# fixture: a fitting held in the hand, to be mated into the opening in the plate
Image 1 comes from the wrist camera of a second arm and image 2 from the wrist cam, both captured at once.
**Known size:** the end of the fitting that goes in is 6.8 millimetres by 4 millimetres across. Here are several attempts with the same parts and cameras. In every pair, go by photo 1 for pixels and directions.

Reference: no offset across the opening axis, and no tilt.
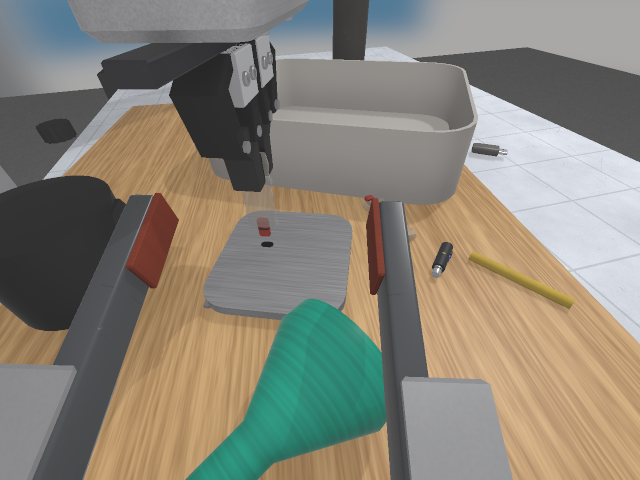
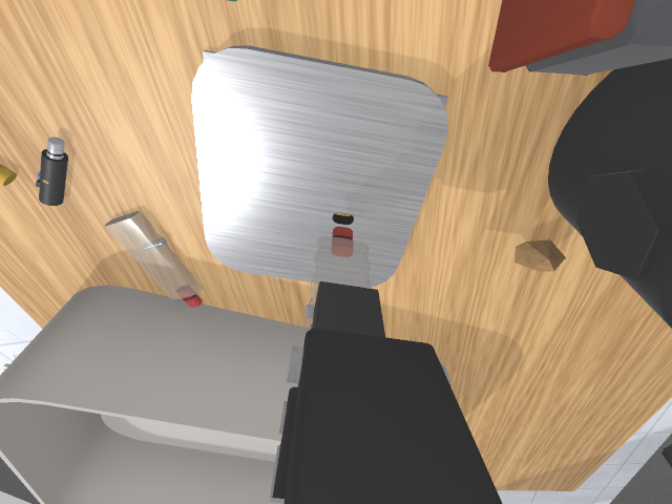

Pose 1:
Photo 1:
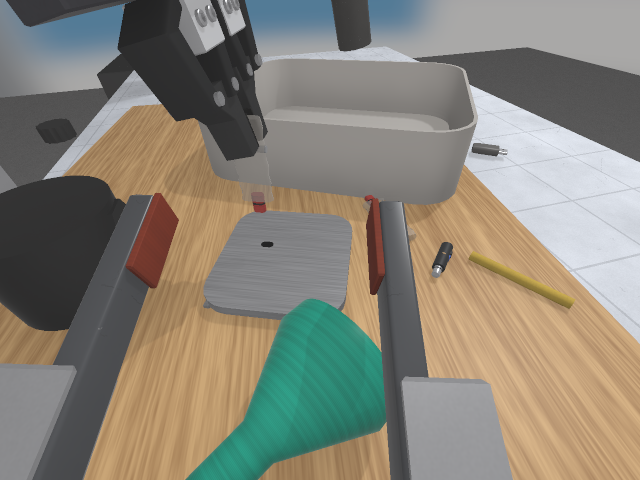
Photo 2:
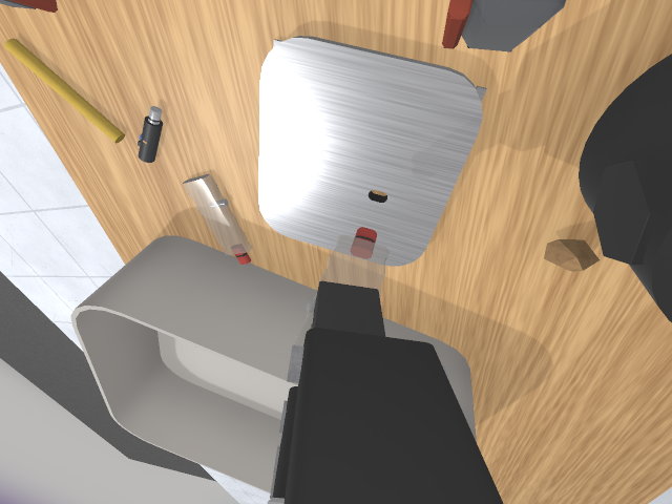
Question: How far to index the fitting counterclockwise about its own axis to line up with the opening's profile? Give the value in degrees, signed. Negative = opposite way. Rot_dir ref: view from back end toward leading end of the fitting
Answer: 0.0
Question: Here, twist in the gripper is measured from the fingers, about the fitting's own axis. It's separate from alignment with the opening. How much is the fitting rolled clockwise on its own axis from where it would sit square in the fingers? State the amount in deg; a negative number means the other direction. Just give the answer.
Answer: +0.2
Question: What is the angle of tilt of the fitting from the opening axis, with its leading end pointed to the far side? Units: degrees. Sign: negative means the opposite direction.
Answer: +0.1
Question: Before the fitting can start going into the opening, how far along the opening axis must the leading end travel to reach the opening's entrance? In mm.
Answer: 25 mm

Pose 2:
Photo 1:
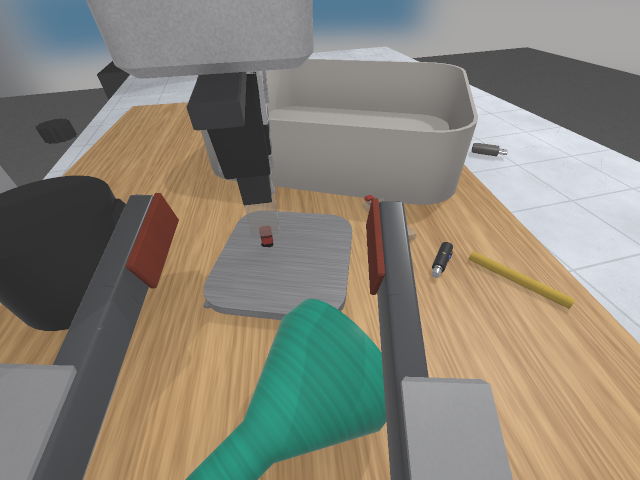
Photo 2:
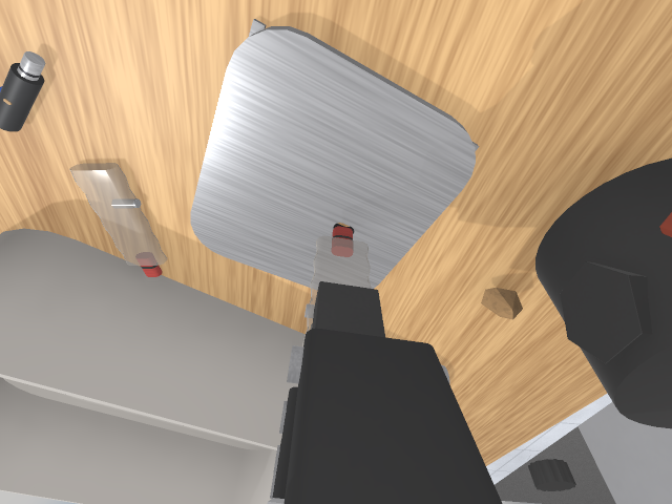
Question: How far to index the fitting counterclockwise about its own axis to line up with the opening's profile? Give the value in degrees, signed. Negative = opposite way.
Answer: -17.1
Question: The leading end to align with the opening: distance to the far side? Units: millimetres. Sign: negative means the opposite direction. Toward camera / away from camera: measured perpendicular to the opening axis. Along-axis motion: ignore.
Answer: +2
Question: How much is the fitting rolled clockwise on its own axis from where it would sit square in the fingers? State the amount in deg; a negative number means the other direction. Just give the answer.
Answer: 0.0
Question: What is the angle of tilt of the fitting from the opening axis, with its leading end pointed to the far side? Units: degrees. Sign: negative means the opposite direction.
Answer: +3.0
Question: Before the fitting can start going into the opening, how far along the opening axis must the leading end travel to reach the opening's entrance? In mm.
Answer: 4 mm

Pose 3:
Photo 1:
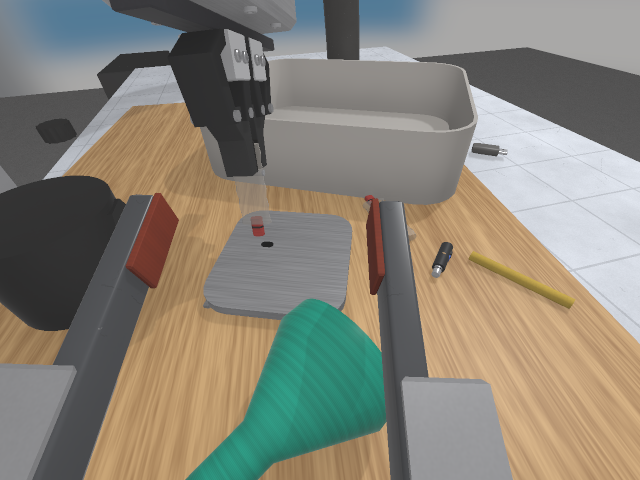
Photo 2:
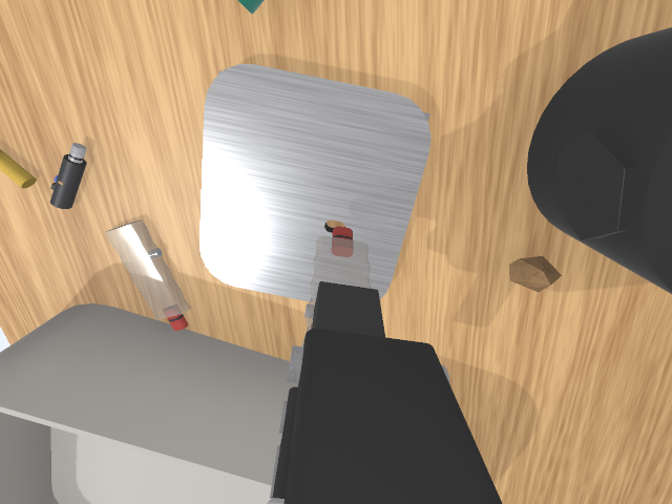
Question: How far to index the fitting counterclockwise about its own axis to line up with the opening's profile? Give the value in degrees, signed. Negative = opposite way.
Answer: -0.5
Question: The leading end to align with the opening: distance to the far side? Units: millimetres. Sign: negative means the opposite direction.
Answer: +1
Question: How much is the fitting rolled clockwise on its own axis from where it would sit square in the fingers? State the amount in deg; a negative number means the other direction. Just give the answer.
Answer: 0.0
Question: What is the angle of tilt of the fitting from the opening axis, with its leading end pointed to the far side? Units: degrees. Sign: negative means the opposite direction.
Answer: -15.7
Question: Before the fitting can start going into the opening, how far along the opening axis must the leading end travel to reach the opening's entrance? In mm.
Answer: 9 mm
